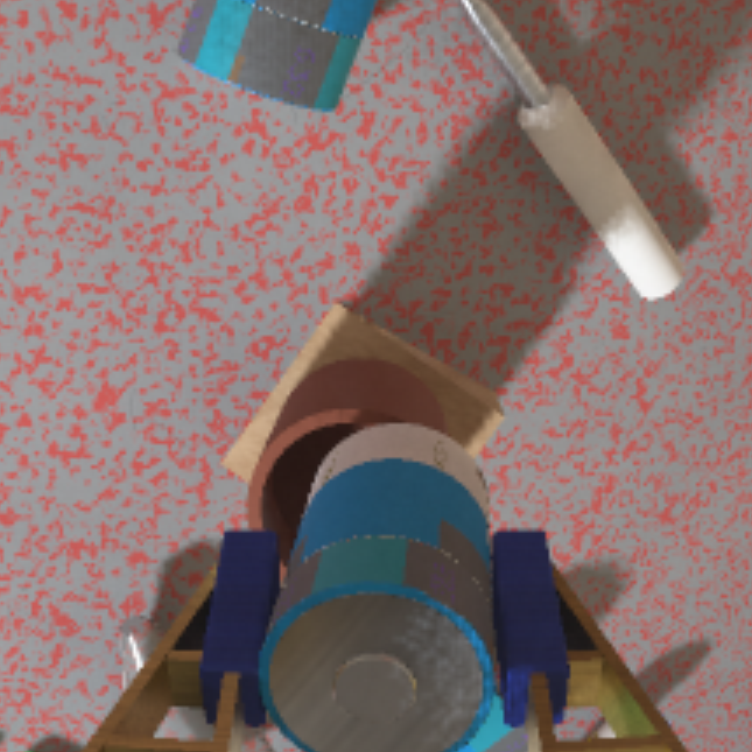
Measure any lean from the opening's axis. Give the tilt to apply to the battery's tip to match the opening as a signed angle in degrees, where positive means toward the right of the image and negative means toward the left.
-3°
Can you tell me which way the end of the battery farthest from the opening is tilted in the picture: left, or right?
Left
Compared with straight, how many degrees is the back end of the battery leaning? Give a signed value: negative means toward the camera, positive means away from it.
+7°
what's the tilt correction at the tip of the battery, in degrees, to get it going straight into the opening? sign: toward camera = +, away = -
-7°
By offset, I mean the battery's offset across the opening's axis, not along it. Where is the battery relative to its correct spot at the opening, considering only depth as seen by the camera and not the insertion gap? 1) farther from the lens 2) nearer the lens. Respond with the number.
2
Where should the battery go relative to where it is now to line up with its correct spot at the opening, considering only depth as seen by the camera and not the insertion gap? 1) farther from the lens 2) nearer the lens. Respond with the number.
1
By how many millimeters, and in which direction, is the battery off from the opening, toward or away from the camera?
2.1 mm toward the camera
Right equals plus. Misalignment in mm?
6.9 mm
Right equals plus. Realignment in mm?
-6.9 mm
